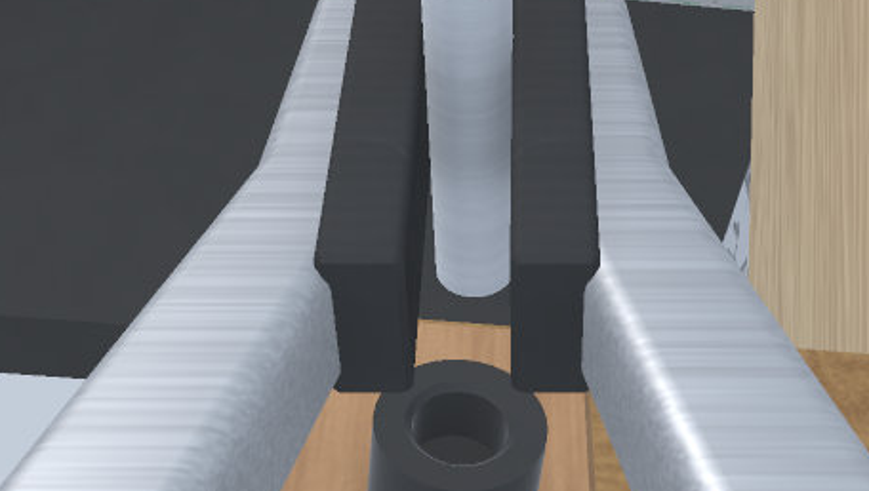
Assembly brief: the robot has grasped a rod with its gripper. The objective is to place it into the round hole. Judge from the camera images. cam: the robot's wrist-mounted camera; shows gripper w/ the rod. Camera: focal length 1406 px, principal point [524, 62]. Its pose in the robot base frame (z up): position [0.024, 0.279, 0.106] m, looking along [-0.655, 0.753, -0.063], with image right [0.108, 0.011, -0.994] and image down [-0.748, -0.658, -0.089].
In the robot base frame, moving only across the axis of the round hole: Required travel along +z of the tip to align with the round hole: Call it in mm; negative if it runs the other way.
0

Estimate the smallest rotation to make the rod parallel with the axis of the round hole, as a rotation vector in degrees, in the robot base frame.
[-1, 6, 6]

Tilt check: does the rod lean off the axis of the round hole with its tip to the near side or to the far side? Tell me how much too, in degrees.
far side, 6°

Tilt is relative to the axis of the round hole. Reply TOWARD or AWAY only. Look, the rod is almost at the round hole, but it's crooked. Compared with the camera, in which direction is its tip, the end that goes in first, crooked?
AWAY

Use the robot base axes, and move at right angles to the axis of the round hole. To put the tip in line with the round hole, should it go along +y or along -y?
-y

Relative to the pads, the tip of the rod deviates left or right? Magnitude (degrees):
0°

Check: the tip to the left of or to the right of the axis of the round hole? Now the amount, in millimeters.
0 mm

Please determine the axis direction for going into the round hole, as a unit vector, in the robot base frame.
[-0.99, -0.15, 0.00]
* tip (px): [475, 267]
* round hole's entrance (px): [460, 422]
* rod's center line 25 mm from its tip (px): [468, 40]
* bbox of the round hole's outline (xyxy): [412, 386, 508, 459]
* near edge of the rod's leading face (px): [472, 297]
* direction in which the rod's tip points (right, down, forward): [0.00, 0.79, 0.62]
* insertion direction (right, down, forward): [-0.11, 0.84, 0.53]
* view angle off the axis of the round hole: 43°
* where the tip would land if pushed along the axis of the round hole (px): [459, 398]
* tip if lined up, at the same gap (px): [476, 290]
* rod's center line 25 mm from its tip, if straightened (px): [504, 23]
